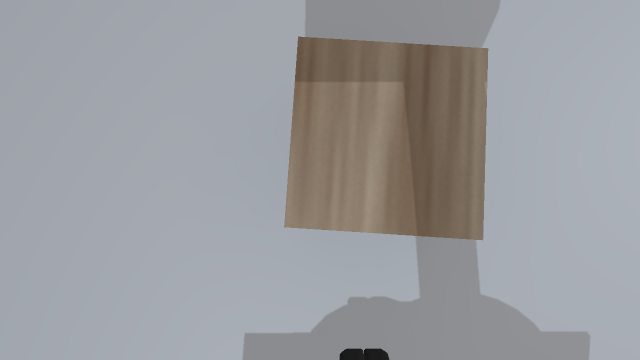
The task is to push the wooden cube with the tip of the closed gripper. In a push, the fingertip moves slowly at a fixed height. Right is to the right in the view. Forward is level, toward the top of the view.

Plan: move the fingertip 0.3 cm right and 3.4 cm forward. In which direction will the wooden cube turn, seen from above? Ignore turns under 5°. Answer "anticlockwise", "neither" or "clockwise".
neither

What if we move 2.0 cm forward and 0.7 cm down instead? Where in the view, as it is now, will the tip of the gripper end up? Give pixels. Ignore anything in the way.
(359, 263)

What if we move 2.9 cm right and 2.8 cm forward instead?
(482, 234)
